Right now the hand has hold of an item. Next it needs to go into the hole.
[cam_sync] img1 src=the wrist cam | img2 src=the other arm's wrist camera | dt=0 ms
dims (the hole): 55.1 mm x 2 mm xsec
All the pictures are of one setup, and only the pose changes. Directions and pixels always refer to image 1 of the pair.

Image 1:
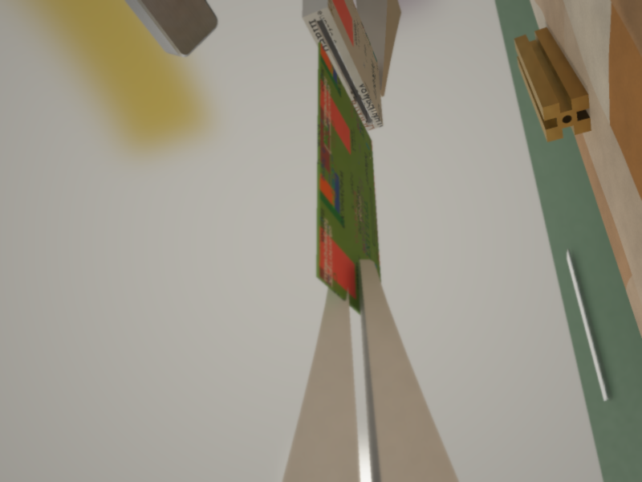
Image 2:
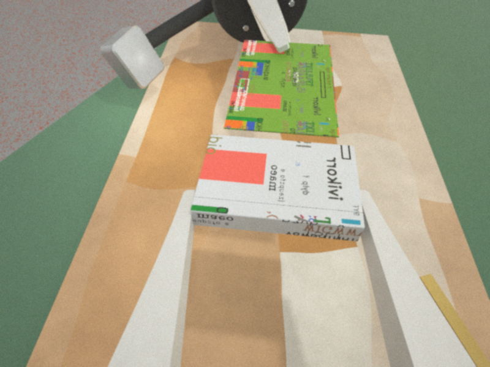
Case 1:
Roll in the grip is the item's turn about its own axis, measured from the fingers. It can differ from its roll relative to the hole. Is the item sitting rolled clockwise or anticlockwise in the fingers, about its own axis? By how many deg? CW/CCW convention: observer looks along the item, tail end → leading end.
Anticlockwise, 26 degrees
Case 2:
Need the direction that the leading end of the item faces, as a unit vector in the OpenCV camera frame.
[0.00, -0.88, 0.47]

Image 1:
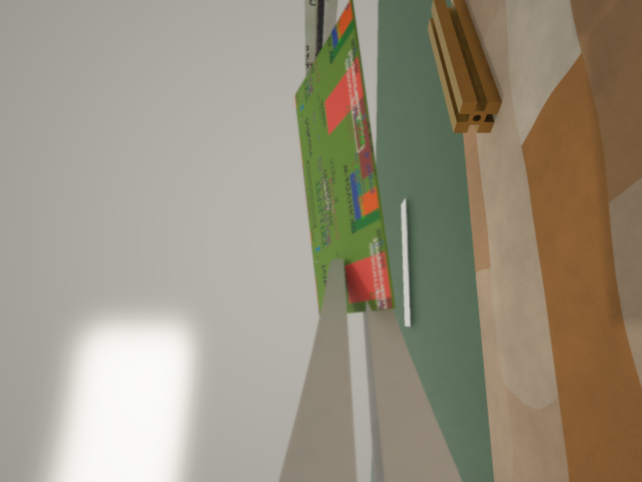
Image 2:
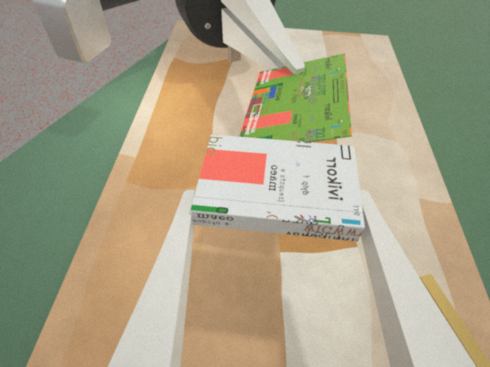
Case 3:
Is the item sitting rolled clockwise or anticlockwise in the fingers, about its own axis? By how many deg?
Clockwise, 19 degrees
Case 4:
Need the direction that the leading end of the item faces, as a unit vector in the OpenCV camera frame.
[-0.11, -0.98, 0.16]

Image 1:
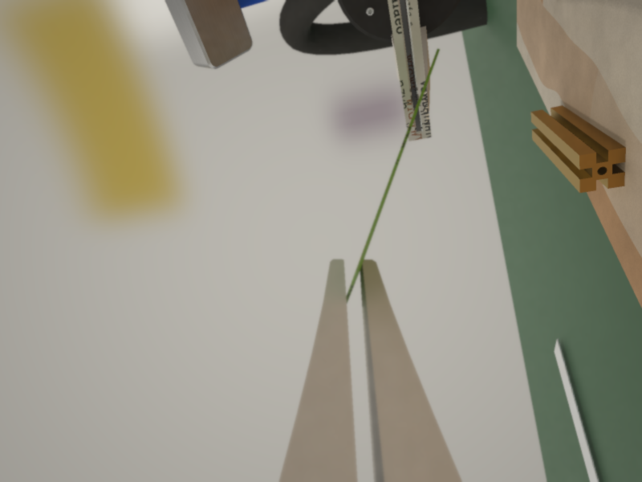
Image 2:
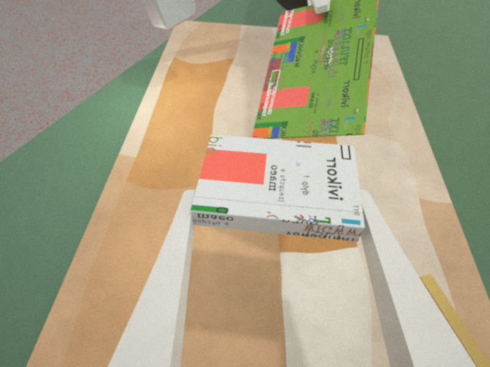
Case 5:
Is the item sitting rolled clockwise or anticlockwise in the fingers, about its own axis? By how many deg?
Clockwise, 3 degrees
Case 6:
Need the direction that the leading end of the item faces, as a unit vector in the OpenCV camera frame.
[0.35, -0.82, 0.45]

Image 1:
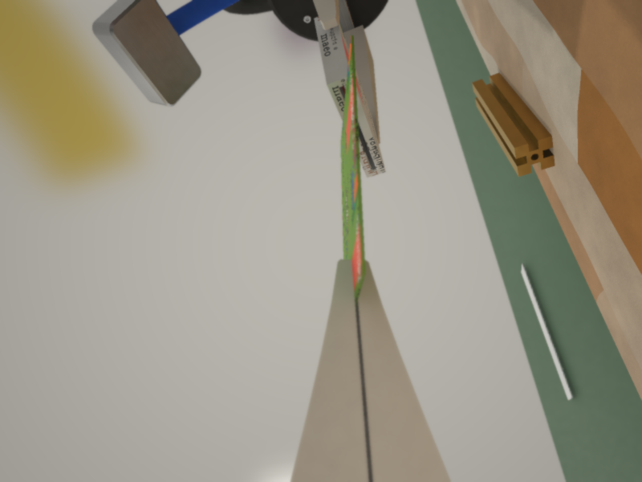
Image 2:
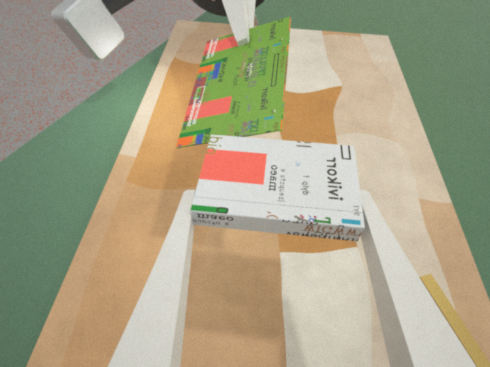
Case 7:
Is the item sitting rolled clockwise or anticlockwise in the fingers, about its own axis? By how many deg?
0 degrees
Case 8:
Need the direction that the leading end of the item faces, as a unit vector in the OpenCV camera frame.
[0.00, -0.89, 0.46]
